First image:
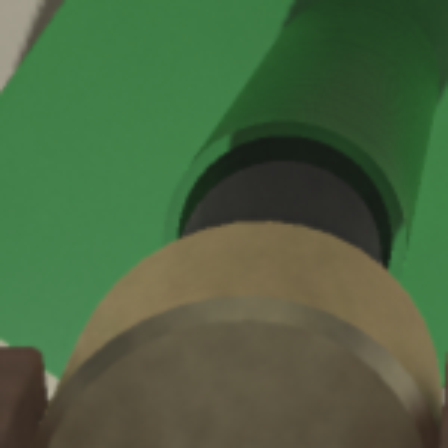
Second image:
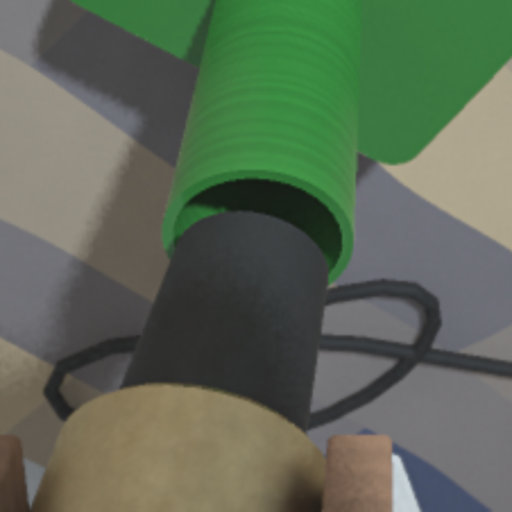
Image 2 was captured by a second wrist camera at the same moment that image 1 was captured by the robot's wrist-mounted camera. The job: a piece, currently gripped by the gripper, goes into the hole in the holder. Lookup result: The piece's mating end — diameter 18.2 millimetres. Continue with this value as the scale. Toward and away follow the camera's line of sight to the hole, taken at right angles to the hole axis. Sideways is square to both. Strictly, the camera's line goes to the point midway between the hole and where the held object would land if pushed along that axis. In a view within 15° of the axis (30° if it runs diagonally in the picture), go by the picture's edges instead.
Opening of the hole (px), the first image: [284, 241]
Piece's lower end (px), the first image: [280, 259]
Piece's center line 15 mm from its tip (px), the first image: [265, 342]
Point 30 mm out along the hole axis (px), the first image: [207, 421]
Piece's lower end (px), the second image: [251, 267]
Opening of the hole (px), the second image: [258, 240]
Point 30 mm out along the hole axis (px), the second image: [223, 497]
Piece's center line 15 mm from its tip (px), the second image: [219, 387]
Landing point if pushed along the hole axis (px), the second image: [255, 240]
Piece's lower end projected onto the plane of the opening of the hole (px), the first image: [288, 241]
